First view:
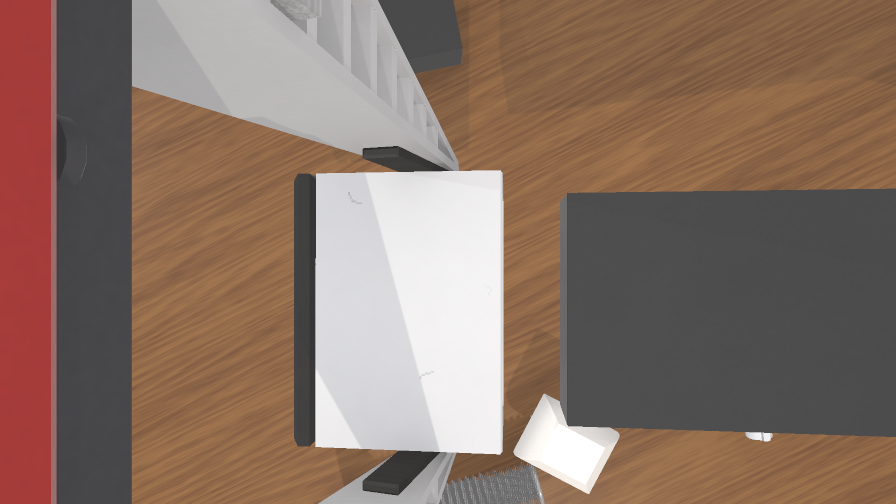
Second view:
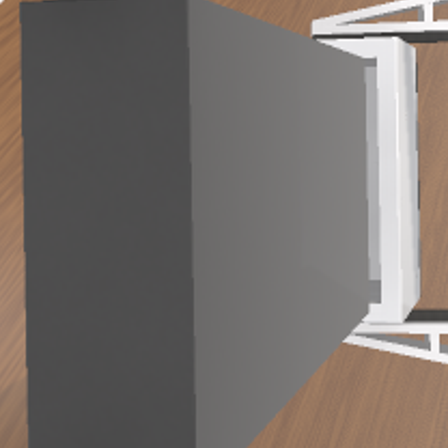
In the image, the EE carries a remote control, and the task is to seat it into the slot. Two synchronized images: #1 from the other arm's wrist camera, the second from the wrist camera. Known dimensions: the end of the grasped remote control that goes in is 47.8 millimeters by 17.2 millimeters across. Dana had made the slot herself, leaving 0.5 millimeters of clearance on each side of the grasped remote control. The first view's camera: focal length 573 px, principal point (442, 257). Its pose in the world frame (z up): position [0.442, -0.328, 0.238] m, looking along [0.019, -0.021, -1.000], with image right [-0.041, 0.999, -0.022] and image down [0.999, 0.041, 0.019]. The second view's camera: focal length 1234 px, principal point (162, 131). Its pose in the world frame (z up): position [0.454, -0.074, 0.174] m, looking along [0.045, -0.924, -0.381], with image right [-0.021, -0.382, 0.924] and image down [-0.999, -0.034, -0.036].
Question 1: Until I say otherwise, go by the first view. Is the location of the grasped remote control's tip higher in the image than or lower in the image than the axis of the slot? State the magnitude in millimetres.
higher, 0.3 mm
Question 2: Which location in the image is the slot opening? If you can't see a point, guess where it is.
(503, 306)
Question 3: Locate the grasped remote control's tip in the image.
(563, 306)
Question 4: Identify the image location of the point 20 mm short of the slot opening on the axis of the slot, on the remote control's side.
(595, 307)
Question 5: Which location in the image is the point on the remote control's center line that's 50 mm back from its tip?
(805, 308)
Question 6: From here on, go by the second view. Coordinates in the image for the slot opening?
(333, 180)
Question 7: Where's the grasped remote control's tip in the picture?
(322, 185)
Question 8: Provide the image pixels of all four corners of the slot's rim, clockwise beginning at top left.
(286, 60), (376, 57), (381, 303), (290, 301)
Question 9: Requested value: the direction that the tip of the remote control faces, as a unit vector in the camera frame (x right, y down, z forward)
[0.29, -0.01, 0.96]
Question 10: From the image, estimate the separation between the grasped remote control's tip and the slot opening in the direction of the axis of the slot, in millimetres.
13.2 mm
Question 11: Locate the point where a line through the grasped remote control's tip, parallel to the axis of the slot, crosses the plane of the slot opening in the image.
(333, 182)
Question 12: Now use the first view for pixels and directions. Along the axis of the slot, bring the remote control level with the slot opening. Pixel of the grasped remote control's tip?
(503, 305)
